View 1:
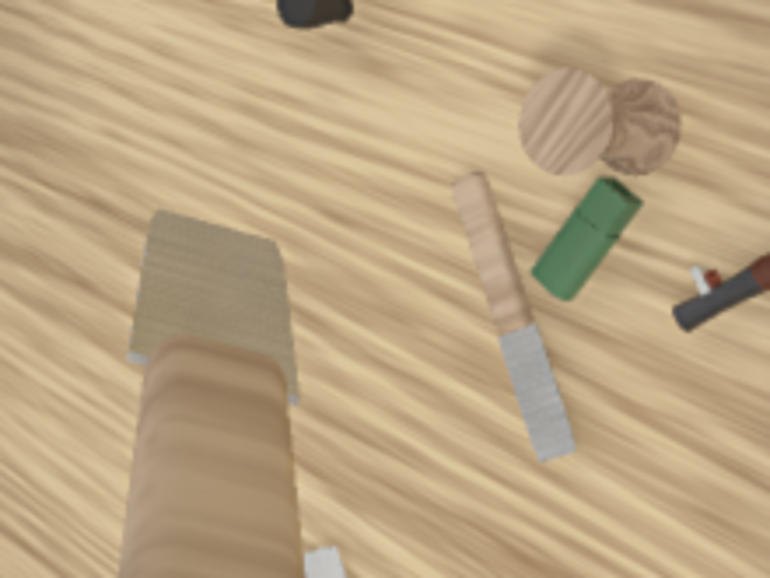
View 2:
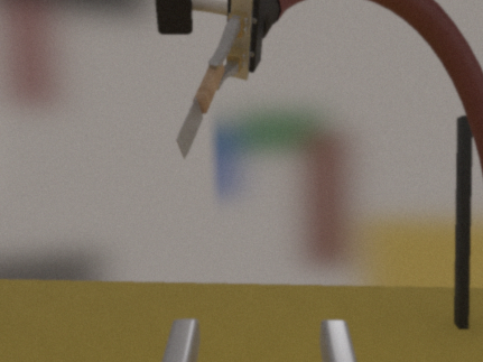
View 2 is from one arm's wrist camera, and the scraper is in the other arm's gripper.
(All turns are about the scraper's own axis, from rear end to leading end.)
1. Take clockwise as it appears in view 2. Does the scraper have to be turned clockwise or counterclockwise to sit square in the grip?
Clockwise

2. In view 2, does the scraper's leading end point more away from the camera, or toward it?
Toward

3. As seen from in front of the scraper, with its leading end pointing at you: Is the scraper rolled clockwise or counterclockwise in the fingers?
Counterclockwise

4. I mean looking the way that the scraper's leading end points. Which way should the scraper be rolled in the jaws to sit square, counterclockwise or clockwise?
Counterclockwise
